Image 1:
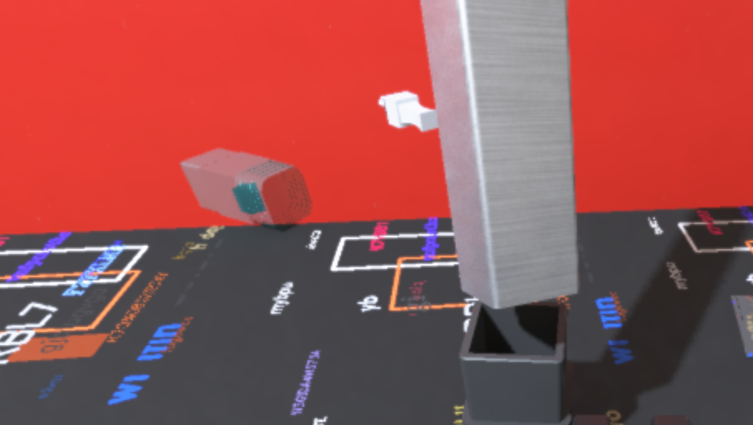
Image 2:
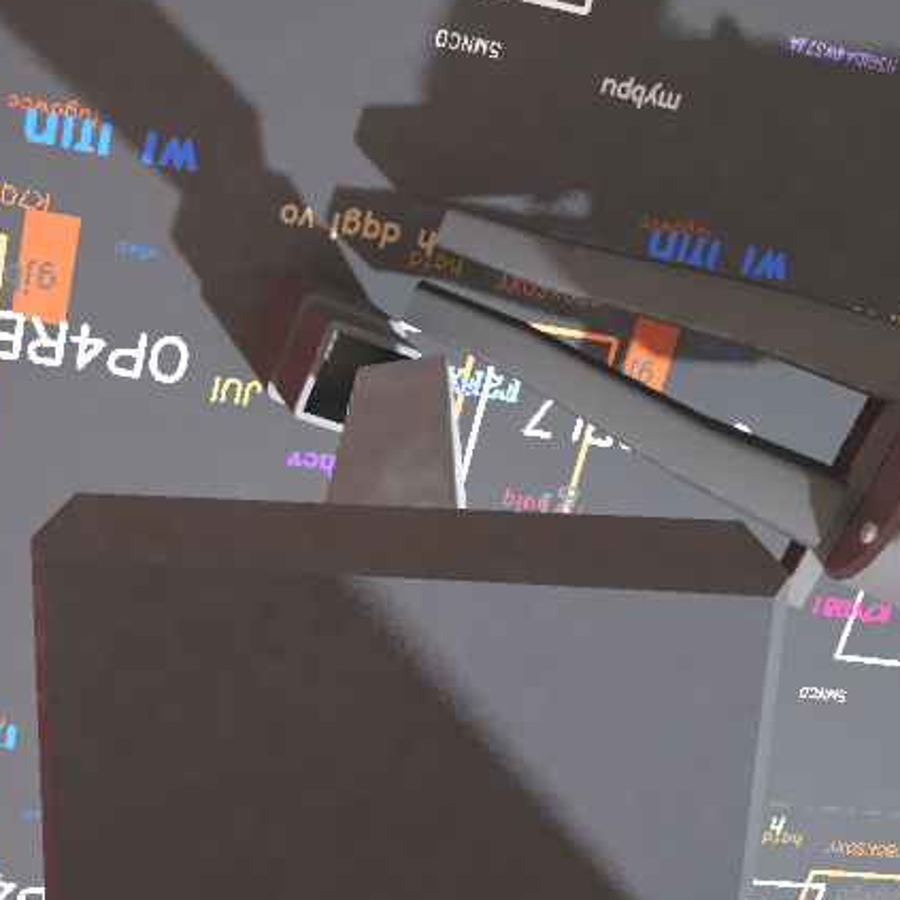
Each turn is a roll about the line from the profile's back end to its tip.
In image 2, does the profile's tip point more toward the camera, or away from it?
Away
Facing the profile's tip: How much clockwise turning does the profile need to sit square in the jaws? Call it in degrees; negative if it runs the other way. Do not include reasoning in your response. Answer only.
-10.9
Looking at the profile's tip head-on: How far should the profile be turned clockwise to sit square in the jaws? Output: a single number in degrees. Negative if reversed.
-10.9
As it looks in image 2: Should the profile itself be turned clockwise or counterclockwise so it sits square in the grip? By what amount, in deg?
10.9° clockwise
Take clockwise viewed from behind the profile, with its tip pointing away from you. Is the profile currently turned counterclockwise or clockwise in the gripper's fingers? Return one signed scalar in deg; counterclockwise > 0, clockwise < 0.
+10.9
